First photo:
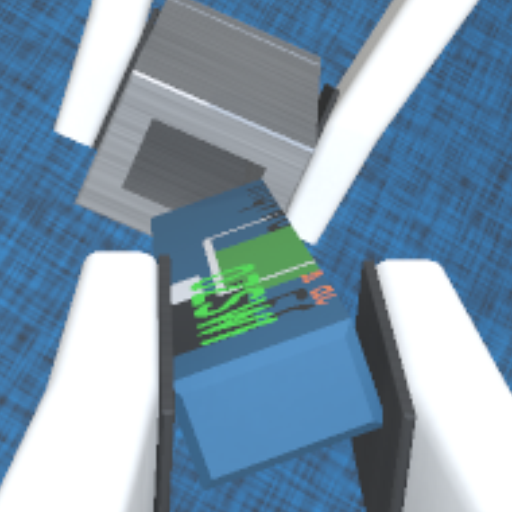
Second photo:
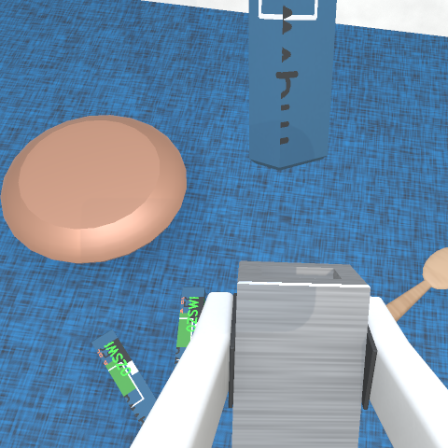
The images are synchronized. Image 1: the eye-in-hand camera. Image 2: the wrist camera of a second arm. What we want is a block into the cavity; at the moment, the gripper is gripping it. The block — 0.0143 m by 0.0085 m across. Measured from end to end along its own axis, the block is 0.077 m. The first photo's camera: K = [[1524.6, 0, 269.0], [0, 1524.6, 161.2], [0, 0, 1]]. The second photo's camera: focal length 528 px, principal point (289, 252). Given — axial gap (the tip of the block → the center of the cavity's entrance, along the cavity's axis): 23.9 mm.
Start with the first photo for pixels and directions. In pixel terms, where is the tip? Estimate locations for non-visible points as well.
(217, 229)

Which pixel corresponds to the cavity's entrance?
(193, 178)

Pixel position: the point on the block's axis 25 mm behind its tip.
(230, 269)

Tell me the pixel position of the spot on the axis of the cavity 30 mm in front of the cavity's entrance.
(169, 264)

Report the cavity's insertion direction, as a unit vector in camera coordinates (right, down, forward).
[0.05, -0.33, 0.94]

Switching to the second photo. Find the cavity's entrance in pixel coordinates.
(299, 272)

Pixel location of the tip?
(289, 161)

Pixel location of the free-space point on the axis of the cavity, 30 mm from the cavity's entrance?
(307, 133)

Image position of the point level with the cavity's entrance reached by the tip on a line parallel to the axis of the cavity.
(283, 275)

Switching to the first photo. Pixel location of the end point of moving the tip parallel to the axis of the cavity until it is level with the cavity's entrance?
(231, 164)

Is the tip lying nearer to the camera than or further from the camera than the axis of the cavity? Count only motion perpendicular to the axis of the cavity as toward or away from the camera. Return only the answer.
nearer

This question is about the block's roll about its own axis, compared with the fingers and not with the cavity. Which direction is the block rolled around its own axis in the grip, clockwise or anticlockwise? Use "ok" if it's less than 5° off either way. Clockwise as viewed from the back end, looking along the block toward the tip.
anticlockwise

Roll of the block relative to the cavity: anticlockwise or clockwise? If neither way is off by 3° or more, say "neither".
anticlockwise

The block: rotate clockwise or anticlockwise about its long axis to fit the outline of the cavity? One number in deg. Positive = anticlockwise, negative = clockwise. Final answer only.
-43

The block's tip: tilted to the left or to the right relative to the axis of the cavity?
left

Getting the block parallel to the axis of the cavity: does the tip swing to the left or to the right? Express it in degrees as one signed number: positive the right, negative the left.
5

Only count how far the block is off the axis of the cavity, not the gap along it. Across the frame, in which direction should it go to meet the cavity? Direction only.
left

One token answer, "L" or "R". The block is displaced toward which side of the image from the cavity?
R

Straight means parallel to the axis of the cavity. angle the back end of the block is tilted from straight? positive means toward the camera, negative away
+14°

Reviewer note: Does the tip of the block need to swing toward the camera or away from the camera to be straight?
The tip needs to swing 14° toward the camera.
